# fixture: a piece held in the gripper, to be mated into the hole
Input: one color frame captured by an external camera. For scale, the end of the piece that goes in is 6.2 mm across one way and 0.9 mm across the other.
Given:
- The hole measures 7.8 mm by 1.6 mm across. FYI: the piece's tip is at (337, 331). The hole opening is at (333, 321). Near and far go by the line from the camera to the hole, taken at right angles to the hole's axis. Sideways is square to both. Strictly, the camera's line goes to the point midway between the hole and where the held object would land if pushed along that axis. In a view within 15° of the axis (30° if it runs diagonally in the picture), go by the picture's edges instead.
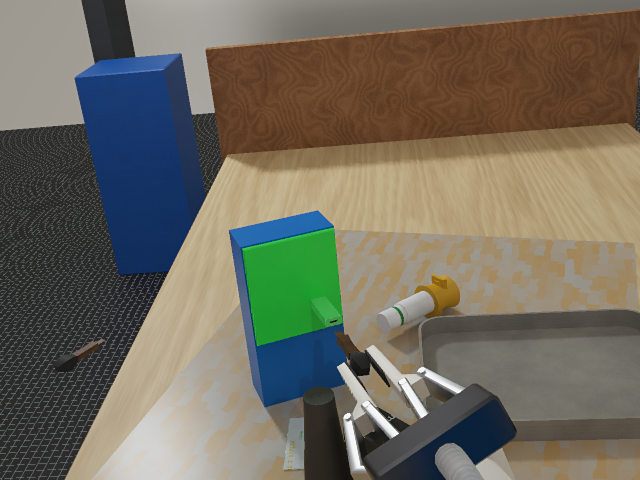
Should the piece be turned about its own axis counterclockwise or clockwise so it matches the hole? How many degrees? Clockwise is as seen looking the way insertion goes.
Unclear from this view: somewhere between 19 deg clockwise and 18 deg counterclockwise. A closer look or another angle would help.

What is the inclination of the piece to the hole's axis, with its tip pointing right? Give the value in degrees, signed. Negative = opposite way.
2

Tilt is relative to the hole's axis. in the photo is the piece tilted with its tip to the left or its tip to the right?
right

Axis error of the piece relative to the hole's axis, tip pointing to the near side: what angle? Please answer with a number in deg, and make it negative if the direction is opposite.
1
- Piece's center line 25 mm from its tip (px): (348, 347)
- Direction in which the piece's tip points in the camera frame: [-0.32, -0.38, 0.87]
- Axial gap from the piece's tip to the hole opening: 12.5 mm
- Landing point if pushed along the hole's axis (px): (331, 324)
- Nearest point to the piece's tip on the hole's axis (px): (339, 328)
